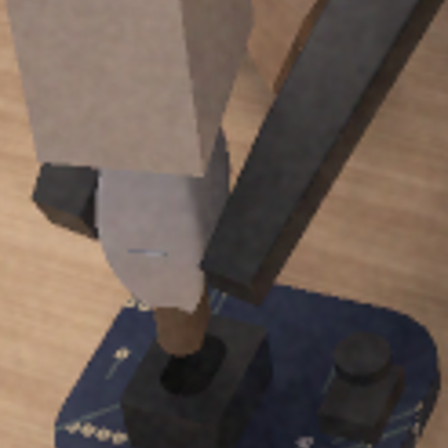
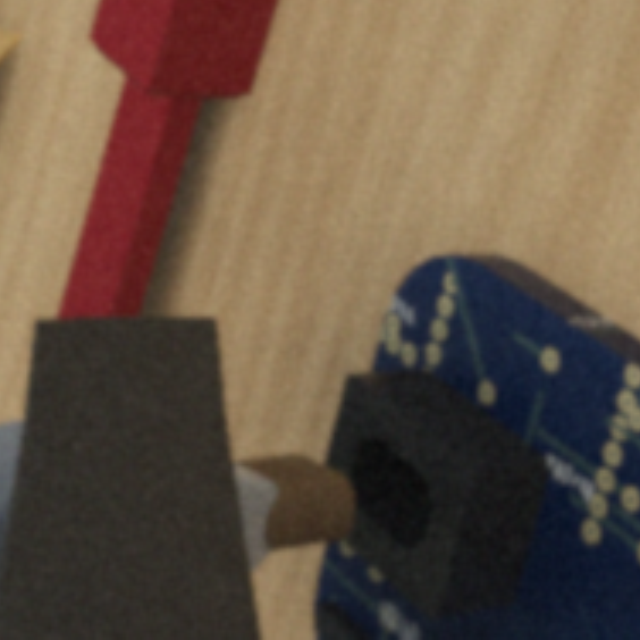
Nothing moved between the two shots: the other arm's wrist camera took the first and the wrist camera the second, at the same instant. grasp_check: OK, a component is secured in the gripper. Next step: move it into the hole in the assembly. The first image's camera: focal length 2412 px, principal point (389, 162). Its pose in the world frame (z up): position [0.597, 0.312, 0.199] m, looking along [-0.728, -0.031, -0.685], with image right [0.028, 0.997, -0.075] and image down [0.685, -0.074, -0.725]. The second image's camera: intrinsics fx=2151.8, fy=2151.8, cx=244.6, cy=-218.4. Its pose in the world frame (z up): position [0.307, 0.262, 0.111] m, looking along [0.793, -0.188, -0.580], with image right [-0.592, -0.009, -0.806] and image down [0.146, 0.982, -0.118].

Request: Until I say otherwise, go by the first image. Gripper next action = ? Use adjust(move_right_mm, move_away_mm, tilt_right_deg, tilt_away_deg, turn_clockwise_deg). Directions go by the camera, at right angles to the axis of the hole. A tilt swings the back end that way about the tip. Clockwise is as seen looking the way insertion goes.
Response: adjust(0.1, 0.2, -2, 0, 11)
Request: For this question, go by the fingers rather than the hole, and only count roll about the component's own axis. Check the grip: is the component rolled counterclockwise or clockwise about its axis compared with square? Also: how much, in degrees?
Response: counterclockwise, 10.6°
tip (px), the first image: (185, 328)
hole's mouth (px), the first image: (193, 364)
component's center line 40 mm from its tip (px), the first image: (140, 37)
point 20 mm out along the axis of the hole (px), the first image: (167, 232)
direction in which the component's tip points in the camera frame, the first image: [0.04, 0.72, 0.69]
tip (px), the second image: (320, 496)
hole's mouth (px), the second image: (389, 491)
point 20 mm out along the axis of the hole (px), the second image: (149, 514)
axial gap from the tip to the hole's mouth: 5.9 mm
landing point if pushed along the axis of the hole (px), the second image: (387, 489)
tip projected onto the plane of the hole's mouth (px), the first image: (192, 366)
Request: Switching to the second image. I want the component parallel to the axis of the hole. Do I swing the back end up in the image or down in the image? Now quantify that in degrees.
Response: up, 1.7°
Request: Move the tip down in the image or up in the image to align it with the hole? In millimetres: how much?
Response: down, 0.1 mm
